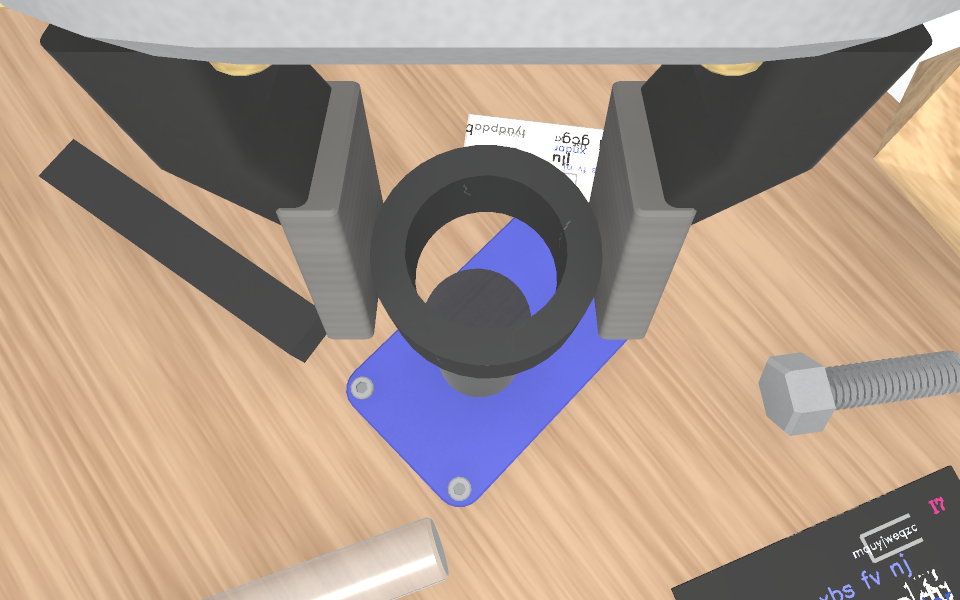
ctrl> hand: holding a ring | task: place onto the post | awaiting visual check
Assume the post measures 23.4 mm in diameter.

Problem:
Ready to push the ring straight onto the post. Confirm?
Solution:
No. Move the ring 2.0 mm left and 0.6 mm down in the image. Then push it straight on.
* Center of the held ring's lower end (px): (486, 277)
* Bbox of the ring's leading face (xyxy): [385, 185, 586, 377]
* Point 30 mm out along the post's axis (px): (474, 281)
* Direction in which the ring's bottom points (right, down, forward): [0.00, 0.25, 0.97]
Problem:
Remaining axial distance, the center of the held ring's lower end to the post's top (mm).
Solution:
Unclear when looking along the axis: roughly 19 to 34 mm. A side view would settle it.
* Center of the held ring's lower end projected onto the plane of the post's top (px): (486, 317)
